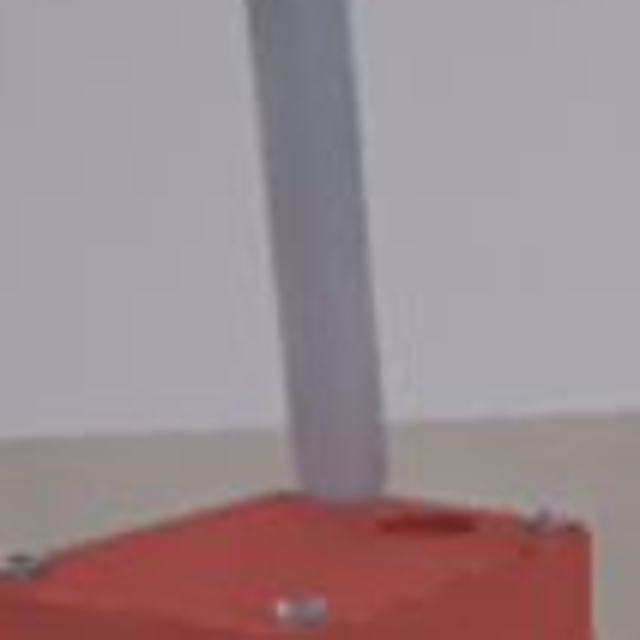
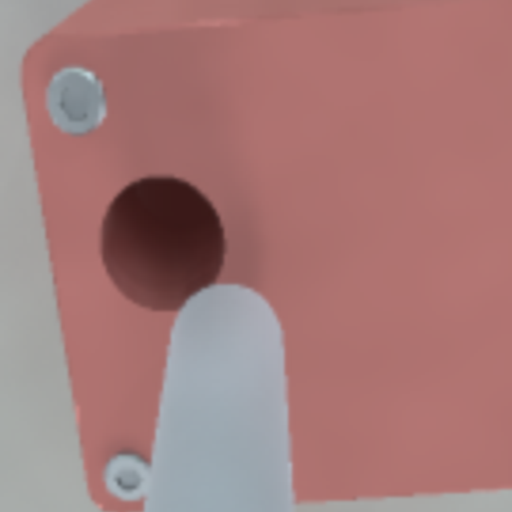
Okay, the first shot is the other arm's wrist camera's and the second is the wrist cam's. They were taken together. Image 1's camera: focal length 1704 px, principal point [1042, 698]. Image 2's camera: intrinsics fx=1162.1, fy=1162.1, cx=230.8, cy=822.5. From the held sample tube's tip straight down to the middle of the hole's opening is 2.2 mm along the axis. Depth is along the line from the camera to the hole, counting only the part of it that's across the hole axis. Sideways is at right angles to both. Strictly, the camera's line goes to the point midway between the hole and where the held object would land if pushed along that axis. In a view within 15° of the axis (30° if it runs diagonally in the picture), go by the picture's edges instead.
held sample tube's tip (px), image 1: [345, 511]
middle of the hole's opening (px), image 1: [427, 524]
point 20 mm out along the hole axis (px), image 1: [419, 380]
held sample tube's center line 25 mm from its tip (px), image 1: [327, 325]
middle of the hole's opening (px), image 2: [162, 245]
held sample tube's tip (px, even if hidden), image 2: [227, 327]
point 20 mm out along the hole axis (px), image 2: [148, 299]
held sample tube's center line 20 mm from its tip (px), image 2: [224, 394]
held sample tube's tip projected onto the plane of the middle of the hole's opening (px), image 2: [228, 321]
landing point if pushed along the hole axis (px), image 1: [346, 527]

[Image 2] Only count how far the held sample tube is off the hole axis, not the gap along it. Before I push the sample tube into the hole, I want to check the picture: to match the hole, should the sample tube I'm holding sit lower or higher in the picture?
higher

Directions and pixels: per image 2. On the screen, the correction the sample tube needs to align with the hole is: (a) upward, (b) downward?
(a) upward

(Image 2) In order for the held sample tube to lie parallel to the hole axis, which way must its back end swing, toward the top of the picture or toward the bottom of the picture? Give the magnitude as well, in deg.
1° up

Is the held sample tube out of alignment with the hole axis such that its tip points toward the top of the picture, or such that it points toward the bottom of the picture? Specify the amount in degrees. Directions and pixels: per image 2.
1° up

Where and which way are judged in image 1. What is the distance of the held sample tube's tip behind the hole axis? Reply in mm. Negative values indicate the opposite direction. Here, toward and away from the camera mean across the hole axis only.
-0.2
